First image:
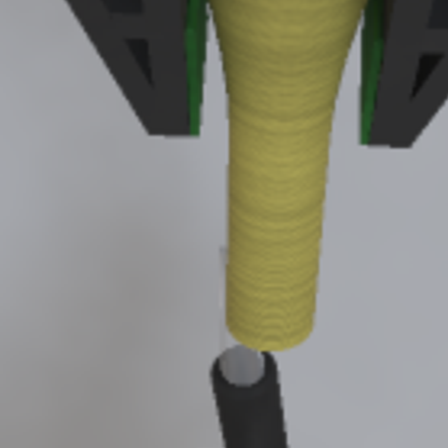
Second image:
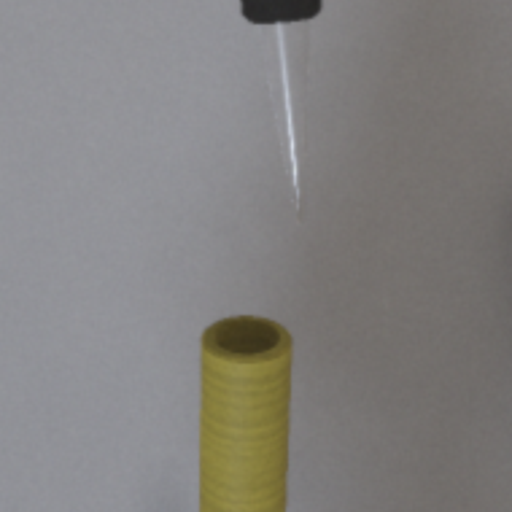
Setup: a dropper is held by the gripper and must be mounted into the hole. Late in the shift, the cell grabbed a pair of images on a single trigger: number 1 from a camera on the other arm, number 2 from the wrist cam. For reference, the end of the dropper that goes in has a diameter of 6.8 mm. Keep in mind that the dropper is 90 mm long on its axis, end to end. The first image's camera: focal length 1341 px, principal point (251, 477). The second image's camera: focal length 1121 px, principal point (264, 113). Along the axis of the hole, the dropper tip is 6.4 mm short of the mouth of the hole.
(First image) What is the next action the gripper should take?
Tilt the dropper's back end 7 degrees left and 7 degrees towards the camera, pivoting on its tip. Shift the dropper 6.4 mm right and 20.3 mm towards the camera. Then slide it straight in.
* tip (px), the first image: (223, 250)
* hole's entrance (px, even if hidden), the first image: (269, 322)
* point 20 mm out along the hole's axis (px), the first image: (264, 426)
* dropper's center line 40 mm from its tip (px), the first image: (250, 412)
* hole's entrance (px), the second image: (246, 336)
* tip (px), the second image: (300, 220)
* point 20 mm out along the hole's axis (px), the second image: (250, 182)
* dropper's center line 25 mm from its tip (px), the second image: (284, 38)
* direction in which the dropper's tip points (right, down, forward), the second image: [0.09, 0.98, 0.19]
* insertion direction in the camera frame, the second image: [-0.03, 0.95, 0.32]
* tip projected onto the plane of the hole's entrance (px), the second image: (298, 263)
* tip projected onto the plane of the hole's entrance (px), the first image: (223, 214)
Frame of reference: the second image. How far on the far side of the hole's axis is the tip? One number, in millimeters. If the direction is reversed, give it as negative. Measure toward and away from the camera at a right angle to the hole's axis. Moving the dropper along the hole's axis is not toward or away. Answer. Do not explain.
+20.3
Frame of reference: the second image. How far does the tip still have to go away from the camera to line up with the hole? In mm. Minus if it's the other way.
-20.3
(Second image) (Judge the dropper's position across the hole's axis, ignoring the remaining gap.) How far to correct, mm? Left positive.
6.4 mm
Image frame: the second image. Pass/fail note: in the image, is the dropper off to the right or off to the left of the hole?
Off to the right
